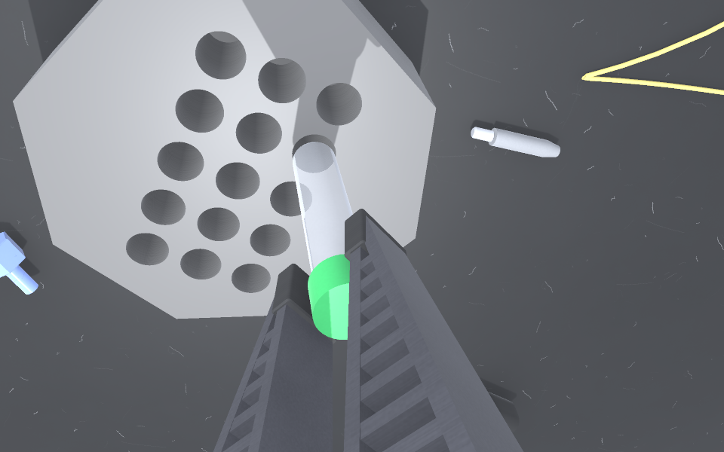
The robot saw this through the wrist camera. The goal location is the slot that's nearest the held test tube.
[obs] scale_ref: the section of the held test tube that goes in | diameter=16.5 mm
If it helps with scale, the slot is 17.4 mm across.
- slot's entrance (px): (314, 154)
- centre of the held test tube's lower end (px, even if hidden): (313, 160)
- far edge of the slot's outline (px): (316, 172)
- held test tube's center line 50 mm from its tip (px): (331, 233)
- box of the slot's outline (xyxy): [292, 134, 336, 173]
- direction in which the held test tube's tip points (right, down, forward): [-0.17, -0.55, 0.82]
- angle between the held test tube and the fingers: 10°
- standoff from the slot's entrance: 8.4 mm
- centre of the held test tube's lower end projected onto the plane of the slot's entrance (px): (312, 149)
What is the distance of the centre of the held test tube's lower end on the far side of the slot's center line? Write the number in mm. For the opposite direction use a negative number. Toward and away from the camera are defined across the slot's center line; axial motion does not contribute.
-2.1
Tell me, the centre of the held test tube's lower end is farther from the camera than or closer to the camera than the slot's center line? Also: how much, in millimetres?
closer, 2.1 mm
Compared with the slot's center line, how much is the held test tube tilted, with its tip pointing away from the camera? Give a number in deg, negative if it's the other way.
2
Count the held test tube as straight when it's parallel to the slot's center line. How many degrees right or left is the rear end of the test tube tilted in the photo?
3° right.
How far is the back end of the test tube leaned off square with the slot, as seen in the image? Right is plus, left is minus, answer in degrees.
3°
